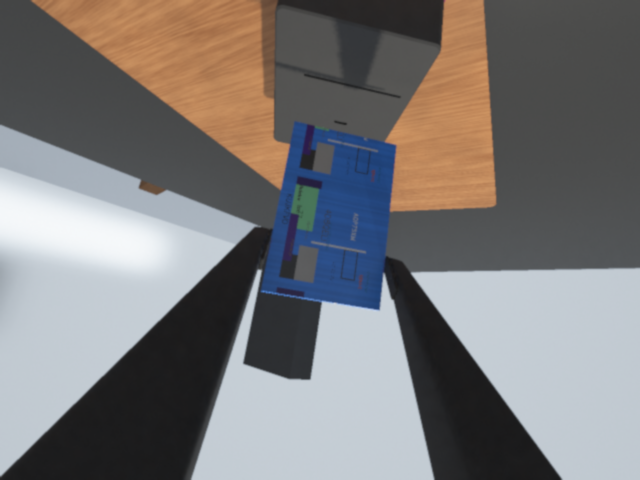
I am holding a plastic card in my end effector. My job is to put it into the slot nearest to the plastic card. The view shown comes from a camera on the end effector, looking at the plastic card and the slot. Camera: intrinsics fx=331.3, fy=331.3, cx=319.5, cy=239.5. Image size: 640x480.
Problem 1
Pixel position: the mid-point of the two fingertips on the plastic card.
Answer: (329, 247)

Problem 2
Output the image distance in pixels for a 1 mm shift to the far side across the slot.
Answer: 1.3

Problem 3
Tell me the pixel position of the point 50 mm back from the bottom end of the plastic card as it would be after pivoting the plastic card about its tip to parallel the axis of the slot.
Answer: (332, 225)

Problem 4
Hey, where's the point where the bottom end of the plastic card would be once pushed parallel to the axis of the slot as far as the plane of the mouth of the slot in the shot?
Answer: (354, 81)

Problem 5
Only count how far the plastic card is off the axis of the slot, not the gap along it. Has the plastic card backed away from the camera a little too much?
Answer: No

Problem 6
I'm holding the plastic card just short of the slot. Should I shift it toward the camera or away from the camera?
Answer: I should shift it away from the camera.

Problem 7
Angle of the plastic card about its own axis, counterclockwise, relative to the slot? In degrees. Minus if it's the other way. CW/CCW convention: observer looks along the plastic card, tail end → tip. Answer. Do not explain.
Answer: -1
